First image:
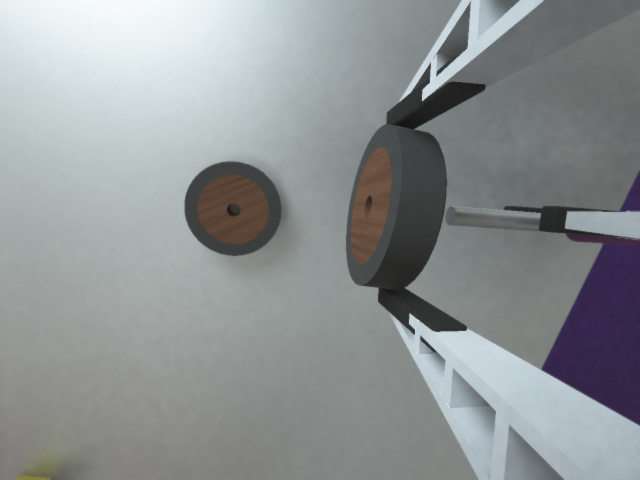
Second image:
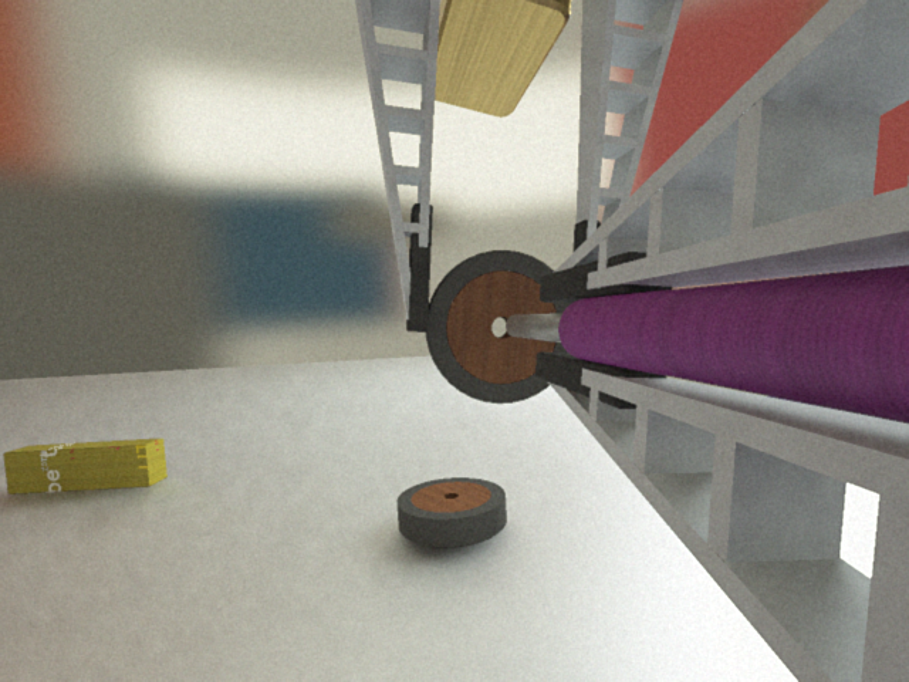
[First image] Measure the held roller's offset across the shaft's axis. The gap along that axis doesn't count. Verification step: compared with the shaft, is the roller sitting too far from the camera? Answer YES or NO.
YES

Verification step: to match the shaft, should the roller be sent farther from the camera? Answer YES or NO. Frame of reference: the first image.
NO

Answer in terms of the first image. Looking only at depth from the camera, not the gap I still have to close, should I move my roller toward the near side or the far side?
Toward the near side.

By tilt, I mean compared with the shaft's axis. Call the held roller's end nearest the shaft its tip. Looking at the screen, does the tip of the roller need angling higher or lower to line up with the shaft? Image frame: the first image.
Higher
